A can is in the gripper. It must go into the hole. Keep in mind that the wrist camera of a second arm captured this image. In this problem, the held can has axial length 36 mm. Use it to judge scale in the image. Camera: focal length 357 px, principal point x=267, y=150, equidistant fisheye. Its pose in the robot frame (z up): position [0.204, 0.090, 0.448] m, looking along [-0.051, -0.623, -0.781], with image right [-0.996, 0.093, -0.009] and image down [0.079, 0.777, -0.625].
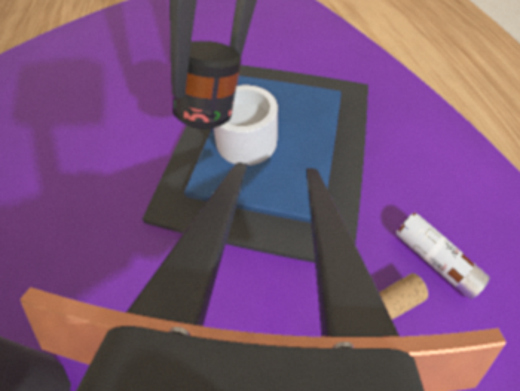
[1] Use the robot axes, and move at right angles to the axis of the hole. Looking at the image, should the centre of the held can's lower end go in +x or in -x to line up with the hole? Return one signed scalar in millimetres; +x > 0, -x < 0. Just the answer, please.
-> -22.2

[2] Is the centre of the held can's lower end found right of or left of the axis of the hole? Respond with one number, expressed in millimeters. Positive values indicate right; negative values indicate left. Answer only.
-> -24.5

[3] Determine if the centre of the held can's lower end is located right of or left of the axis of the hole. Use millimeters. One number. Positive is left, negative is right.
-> +24.5

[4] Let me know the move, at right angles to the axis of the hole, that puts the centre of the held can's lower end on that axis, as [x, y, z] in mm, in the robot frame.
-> [-22.2, -28.2, 0.0]

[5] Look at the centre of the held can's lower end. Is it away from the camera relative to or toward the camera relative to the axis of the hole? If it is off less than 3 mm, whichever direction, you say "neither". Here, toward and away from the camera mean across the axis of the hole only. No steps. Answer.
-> toward

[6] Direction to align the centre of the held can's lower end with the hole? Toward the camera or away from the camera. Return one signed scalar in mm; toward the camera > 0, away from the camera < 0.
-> -26.2

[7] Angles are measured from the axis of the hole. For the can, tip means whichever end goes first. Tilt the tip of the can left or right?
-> Right

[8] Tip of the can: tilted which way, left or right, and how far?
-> 14° to the left

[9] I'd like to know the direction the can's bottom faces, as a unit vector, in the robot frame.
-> [0.23, 0.25, -0.94]

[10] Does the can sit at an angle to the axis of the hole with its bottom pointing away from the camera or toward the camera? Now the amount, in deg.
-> toward, 14 degrees

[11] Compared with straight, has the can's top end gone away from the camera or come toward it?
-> Away

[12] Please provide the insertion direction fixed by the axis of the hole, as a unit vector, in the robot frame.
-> [0.00, 0.00, -1.00]
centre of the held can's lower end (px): x=201, y=114
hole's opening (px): x=243, y=107
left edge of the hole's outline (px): x=217, y=110
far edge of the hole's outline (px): x=240, y=89
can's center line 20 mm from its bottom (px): x=205, y=80
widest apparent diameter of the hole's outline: 53 px
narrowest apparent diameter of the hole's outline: 37 px
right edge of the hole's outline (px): x=269, y=103
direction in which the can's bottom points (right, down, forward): [-0.19, 0.80, 0.57]
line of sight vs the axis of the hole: 46 degrees
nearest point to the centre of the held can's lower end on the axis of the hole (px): x=241, y=77
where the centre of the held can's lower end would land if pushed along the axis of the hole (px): x=207, y=144
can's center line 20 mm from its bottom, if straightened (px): x=196, y=85
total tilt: 20 degrees
